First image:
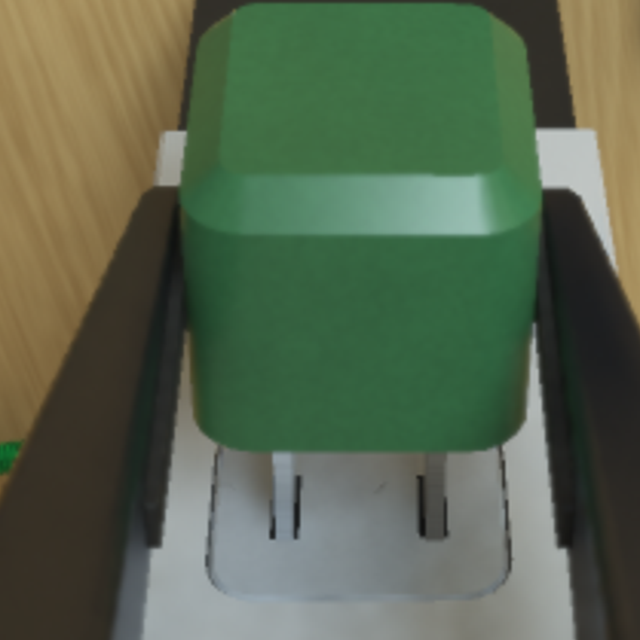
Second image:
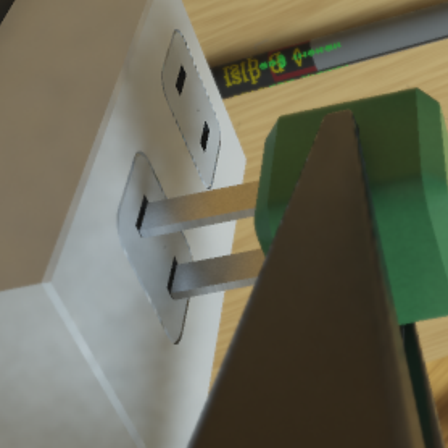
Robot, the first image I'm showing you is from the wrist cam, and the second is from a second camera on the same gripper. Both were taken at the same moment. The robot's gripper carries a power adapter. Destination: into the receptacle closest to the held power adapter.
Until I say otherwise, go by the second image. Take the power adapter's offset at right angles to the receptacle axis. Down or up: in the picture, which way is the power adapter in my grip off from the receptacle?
down
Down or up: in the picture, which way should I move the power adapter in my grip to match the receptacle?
up
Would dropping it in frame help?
No
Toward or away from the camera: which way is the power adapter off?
Toward the camera
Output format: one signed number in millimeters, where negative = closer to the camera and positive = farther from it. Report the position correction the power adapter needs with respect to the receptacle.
1
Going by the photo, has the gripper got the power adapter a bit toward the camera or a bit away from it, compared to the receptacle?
A bit toward the camera, 1 mm.
